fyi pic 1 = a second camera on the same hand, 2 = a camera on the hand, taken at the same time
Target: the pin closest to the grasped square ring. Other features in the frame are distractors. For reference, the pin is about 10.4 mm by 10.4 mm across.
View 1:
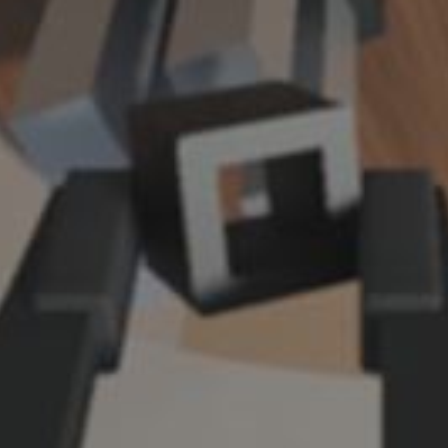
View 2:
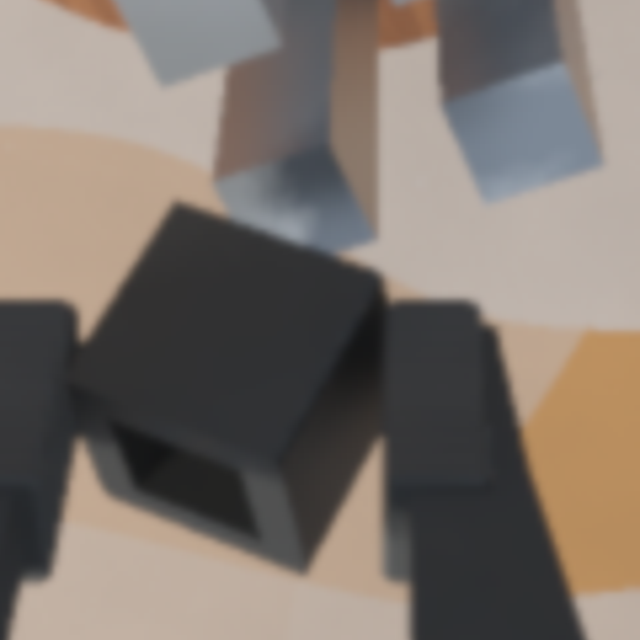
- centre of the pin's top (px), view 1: [226, 91]
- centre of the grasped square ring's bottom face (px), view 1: [214, 173]
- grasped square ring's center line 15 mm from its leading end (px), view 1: [267, 206]
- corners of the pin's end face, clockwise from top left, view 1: [164, 69], [249, 39], [287, 112], [204, 140]
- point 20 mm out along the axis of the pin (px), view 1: [211, 199]
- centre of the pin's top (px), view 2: [295, 212]
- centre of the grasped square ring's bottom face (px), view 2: [291, 298]
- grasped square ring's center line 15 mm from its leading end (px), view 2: [199, 458]
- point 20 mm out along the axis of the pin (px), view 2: [285, 361]
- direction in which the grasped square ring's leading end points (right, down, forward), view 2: [0.43, -0.76, 0.49]
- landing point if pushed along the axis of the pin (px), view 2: [298, 199]
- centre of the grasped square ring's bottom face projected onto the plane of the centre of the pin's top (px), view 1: [224, 100]
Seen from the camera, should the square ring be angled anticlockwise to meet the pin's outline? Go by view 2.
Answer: Yes
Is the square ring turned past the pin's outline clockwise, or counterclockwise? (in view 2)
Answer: clockwise
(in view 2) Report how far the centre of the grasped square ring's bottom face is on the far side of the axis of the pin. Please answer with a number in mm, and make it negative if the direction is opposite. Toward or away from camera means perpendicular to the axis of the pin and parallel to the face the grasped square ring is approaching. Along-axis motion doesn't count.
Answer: -1.3
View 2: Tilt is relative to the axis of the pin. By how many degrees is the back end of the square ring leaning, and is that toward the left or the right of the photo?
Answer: 24°, toward the left.
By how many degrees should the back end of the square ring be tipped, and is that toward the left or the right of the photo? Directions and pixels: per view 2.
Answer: 24°, toward the right.
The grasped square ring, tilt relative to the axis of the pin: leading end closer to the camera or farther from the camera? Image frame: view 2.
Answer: closer
